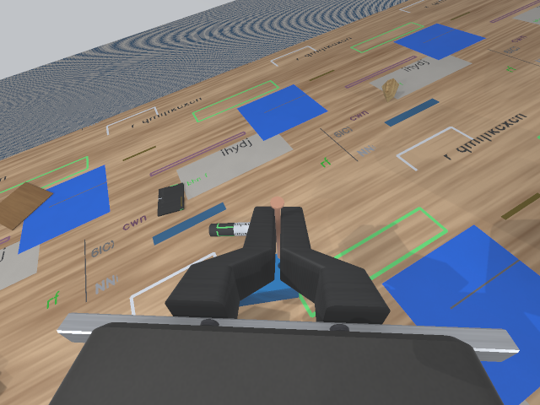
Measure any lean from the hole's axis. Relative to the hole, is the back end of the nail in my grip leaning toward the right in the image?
Yes
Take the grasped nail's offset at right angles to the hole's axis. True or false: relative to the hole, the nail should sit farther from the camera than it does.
False
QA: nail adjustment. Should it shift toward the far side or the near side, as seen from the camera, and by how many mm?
Near side, 1 mm
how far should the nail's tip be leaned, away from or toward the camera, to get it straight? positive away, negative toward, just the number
-3.7°
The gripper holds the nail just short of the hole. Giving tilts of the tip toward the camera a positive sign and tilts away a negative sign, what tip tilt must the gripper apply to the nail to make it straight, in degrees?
+3.7°
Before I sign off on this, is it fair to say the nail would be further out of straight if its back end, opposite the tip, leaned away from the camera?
No
